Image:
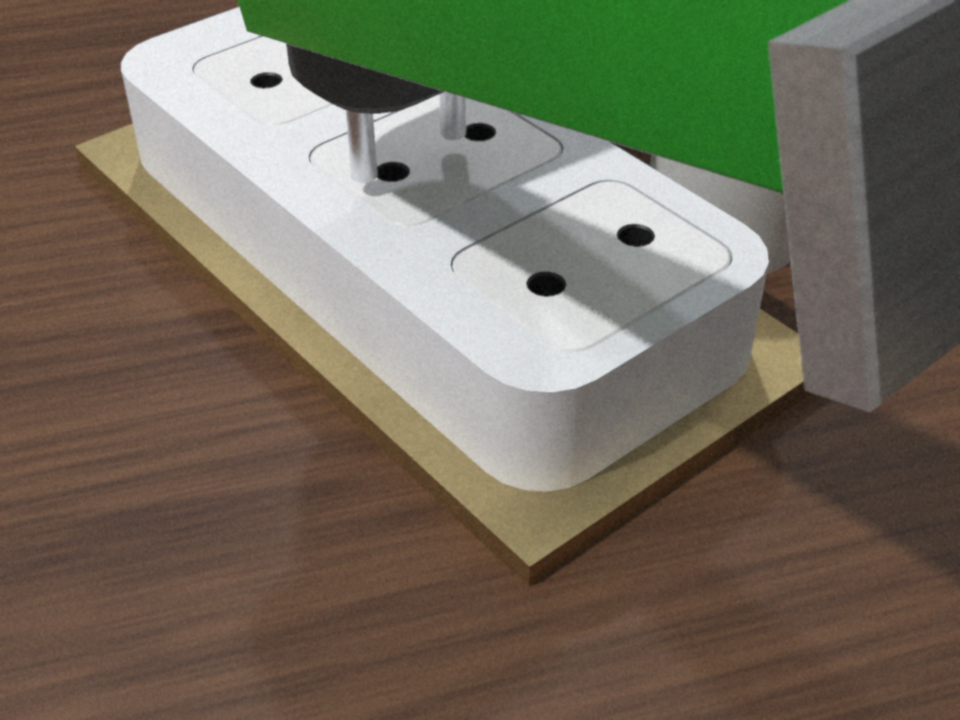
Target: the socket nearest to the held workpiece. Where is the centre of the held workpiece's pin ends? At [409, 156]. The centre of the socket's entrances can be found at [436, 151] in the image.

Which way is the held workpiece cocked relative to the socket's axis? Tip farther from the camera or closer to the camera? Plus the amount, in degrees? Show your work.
If it were straight, the held workpiece would be seen about 56° from end-on
It's seen about 56° from end-on
Its top leans 56 - 56 = 0°
So: 0 degrees
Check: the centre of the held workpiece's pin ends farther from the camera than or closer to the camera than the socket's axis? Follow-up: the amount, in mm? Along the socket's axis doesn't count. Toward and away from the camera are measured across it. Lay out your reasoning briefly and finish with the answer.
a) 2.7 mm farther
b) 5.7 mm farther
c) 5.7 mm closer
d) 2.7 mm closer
Tip at [409, 156], socket at [436, 151]
Gap along the axis ≈ 3.0 mm
Pushed straight in, it lands at [410, 171]
Its miss has a component of 19.0 px closer to the camera
Scale that way ≈ 3.31 px/mm
Offset = 19.0 / 3.31 = 5.7 mm
So: c
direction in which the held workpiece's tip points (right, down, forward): [0.00, 0.74, 0.68]
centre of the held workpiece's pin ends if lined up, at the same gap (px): [435, 136]
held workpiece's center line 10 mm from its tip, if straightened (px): [407, 104]
